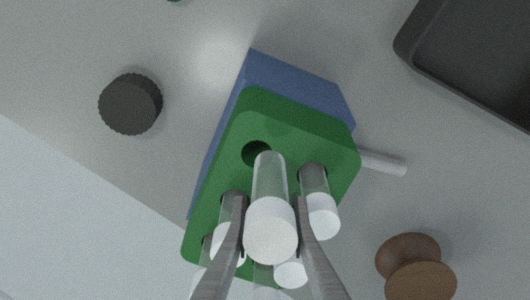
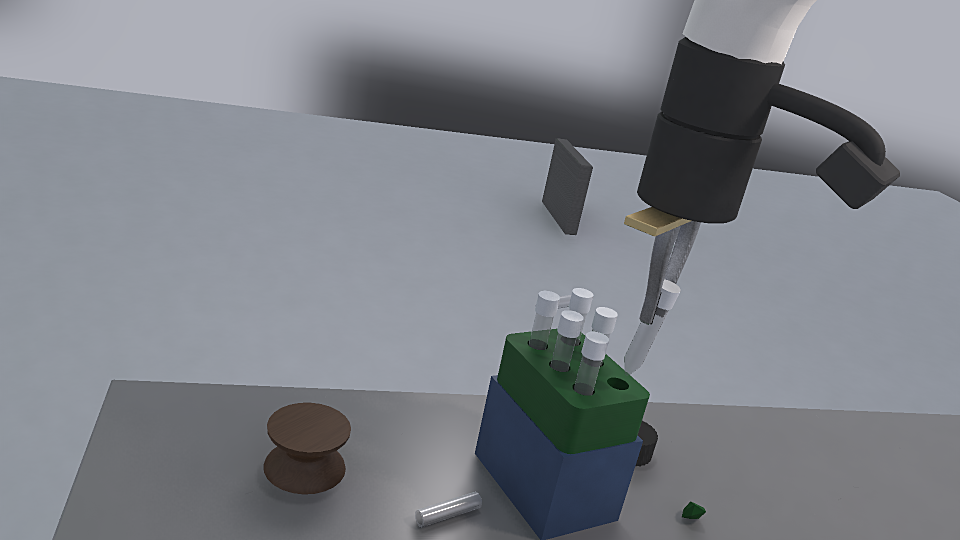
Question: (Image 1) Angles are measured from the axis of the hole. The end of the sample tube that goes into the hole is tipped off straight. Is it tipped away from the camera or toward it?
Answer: away
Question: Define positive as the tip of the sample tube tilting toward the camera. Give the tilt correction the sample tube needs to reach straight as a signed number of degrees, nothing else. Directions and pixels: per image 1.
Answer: 8
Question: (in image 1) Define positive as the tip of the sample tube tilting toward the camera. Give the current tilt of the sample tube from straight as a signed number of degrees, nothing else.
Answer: -8
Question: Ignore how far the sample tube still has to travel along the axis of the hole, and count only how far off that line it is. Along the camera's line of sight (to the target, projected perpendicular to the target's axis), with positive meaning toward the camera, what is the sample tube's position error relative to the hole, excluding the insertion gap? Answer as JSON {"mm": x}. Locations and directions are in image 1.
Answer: {"mm": 7.6}
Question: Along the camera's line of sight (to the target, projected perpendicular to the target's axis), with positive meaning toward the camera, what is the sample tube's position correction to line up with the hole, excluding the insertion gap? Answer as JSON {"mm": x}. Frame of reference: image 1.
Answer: {"mm": -7.6}
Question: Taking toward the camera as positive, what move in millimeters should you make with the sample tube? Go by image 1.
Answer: -7.6 mm
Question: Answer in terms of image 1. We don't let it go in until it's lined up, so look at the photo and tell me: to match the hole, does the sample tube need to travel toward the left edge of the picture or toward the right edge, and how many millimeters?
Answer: Toward the left edge, 6.6 mm
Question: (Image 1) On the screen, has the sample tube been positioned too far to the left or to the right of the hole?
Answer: It has been positioned too far to the right.
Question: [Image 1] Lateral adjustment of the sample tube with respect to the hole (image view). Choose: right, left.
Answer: Left
